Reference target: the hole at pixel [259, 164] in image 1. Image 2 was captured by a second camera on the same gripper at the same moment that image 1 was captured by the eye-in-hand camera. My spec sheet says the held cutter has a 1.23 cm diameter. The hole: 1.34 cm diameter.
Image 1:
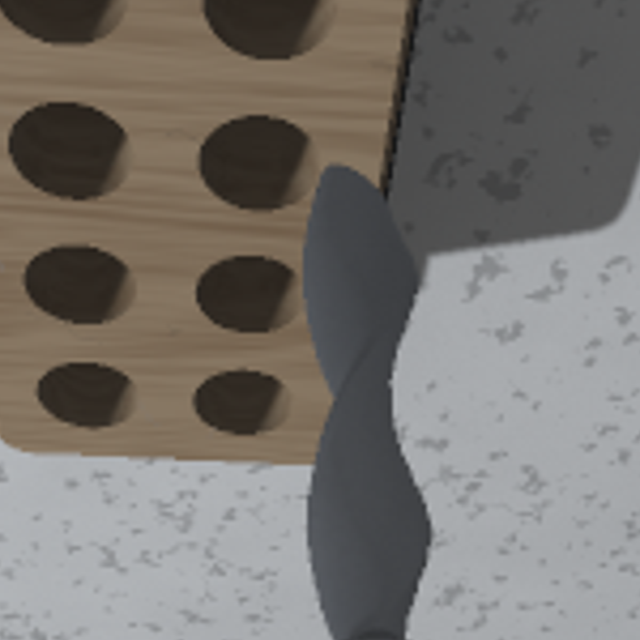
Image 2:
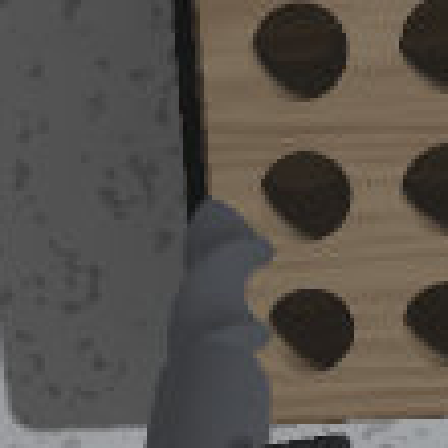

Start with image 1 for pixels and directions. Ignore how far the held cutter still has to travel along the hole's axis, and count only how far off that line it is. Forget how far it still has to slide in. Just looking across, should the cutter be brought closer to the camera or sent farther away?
farther away

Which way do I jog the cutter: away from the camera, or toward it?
away

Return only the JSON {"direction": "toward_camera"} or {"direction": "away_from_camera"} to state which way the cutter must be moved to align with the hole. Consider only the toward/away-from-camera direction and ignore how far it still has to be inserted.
{"direction": "away_from_camera"}

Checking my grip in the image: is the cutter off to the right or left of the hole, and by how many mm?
Right, 10.6 mm

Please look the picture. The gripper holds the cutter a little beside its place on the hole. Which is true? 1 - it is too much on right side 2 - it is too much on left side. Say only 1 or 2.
1

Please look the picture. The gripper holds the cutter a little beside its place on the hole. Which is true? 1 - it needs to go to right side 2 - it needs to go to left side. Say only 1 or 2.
2
